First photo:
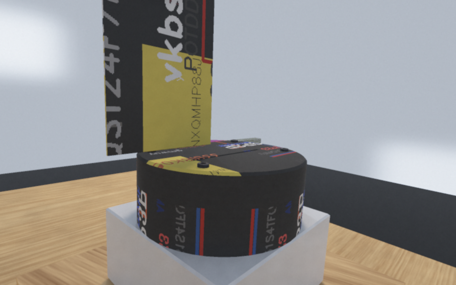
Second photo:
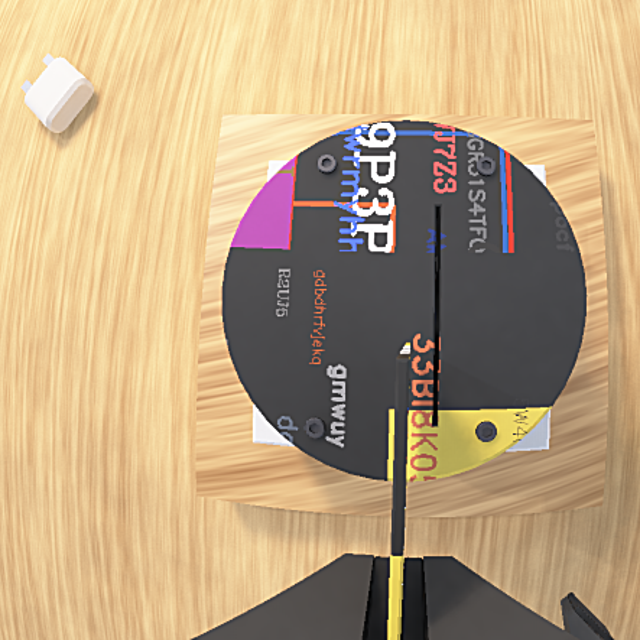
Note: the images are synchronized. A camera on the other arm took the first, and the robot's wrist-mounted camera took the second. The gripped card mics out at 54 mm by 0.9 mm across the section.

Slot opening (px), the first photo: (227, 154)
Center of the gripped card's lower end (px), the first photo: (167, 149)
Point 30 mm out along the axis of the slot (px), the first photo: (230, 98)
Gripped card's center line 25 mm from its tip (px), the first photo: (167, 93)
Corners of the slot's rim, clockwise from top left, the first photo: (188, 160), (255, 149), (257, 149), (190, 161)
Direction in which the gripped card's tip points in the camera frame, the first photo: [-0.04, 0.99, 0.14]
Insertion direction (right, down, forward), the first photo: [-0.05, 0.99, 0.15]
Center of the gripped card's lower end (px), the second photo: (405, 456)
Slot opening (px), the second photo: (437, 314)
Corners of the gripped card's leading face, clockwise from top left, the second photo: (406, 349), (410, 349), (404, 554), (400, 554)
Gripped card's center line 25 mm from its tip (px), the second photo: (403, 486)
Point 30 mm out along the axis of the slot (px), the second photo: (447, 307)
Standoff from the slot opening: 5 mm
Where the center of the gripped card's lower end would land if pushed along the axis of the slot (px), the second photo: (405, 451)
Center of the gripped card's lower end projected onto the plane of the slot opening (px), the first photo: (166, 160)
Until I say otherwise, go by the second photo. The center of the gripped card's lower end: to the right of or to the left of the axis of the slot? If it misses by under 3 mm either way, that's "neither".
Left
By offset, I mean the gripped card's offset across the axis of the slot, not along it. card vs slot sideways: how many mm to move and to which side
8 mm, right
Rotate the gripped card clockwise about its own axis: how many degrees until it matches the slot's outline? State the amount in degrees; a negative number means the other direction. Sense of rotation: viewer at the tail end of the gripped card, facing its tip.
0
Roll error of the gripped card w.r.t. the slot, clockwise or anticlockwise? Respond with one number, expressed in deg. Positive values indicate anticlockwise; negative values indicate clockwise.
0
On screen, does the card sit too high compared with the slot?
No
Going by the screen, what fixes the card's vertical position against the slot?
Bring it higher
